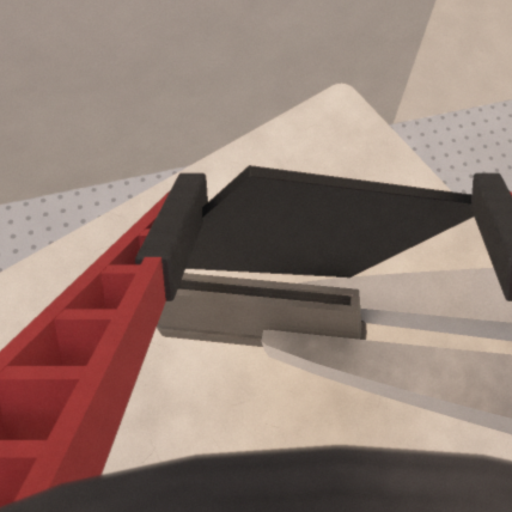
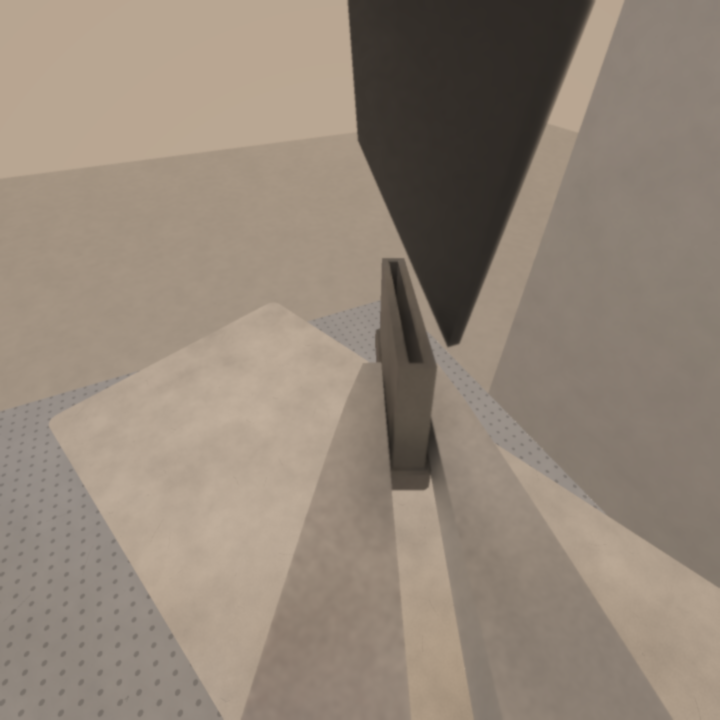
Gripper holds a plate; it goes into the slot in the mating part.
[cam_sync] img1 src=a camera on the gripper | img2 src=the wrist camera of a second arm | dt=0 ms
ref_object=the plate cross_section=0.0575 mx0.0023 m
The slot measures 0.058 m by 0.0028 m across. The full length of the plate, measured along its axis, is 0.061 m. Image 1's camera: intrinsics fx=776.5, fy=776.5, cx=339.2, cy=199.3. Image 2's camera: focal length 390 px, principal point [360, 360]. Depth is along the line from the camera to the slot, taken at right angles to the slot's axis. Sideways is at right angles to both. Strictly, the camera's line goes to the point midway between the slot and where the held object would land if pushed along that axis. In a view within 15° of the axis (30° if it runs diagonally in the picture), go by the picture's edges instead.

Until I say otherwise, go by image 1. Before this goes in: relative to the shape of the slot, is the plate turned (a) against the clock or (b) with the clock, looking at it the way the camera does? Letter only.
a
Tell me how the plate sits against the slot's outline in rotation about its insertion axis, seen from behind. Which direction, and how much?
Counterclockwise, 15 degrees
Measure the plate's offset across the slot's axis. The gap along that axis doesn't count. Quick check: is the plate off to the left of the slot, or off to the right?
It's off to the right.
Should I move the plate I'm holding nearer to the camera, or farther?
I should move it farther.
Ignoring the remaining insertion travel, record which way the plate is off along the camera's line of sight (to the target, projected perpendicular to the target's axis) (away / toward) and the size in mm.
Toward, 4 mm
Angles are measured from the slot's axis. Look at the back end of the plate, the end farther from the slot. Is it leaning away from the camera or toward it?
Toward it
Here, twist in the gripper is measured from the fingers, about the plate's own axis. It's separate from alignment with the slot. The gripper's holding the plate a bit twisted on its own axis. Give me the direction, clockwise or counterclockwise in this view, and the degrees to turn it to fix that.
Clockwise, 6°
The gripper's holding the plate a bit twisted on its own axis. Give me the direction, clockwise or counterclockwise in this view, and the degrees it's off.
Counterclockwise, 6°
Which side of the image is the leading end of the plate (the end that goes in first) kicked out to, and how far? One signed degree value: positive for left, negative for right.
28°
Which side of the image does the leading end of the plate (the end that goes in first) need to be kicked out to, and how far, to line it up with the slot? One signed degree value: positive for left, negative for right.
-28°
